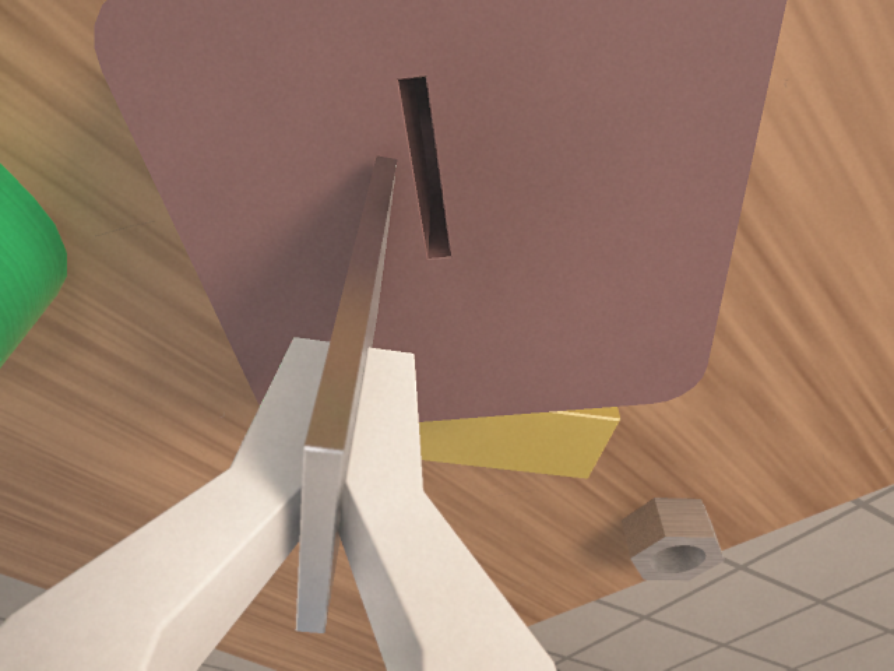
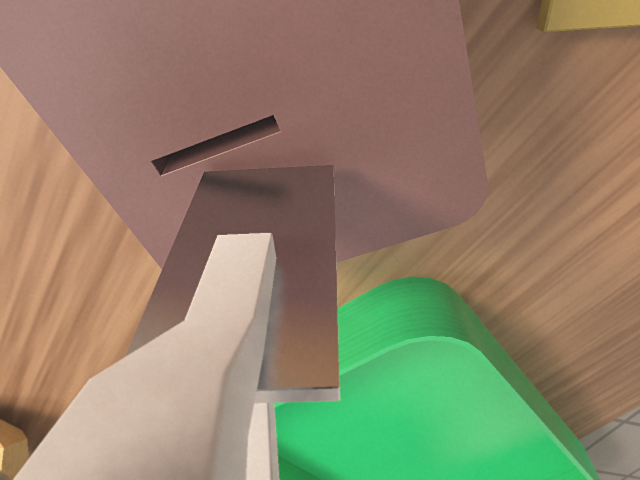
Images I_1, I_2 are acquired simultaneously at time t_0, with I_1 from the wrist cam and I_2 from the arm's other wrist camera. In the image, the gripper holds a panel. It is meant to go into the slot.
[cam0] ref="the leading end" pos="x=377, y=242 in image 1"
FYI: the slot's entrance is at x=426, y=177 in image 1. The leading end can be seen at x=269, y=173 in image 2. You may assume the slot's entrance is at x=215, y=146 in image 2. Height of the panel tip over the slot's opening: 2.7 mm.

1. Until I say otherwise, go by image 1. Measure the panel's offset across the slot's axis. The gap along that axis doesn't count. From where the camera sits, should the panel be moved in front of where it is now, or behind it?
in front
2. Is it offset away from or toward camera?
Away
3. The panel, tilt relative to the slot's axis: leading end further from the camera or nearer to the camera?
further
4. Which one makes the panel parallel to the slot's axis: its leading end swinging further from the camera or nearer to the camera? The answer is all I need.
nearer
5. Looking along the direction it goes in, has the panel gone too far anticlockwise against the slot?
No
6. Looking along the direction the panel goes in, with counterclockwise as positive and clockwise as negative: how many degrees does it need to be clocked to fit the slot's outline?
16.7°
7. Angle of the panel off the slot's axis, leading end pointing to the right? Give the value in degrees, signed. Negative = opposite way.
0.8
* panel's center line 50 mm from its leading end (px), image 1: x=332, y=472
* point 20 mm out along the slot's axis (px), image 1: x=422, y=244
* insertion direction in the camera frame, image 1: [-0.01, -0.66, 0.75]
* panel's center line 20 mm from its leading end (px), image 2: x=259, y=222
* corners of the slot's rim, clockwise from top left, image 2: x=151, y=161, x=273, y=115, x=280, y=131, x=161, y=175
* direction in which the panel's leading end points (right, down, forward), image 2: [0.00, -0.62, 0.78]
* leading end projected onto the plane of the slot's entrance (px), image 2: x=270, y=168
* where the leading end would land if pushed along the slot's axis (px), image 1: x=378, y=233
